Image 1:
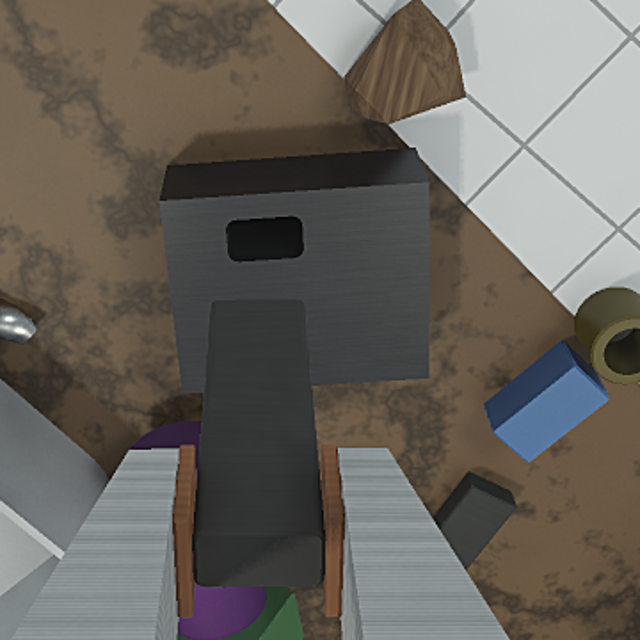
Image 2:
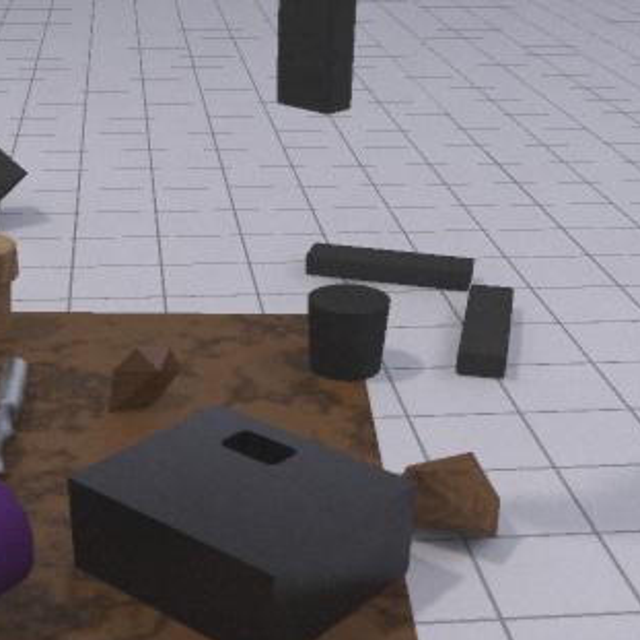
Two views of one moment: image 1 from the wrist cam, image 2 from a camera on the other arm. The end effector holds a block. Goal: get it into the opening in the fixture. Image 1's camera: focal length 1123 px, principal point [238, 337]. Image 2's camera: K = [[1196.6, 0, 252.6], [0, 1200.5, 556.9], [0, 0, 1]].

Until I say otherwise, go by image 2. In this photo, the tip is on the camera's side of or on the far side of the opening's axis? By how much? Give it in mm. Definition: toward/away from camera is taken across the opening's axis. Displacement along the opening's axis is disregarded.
Far side, 14 mm
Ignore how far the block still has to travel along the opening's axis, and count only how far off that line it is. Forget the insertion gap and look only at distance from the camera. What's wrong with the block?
Too far from the camera.
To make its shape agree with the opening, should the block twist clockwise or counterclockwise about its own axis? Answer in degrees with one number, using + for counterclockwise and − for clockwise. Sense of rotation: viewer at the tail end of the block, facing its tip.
4
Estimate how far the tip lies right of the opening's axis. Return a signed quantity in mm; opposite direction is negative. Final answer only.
11
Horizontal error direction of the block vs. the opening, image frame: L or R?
R
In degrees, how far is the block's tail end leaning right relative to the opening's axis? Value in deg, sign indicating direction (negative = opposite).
0
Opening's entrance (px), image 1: [265, 239]
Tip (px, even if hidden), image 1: [257, 321]
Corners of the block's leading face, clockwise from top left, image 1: [213, 301], [302, 300], [301, 340], [214, 341]
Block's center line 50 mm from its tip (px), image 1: [258, 489]
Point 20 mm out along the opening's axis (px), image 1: [265, 273]
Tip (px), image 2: [313, 106]
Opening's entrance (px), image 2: [258, 447]
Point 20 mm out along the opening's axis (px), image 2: [259, 373]
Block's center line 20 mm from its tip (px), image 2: [316, 9]
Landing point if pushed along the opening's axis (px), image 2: [301, 422]
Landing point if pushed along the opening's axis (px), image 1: [257, 169]
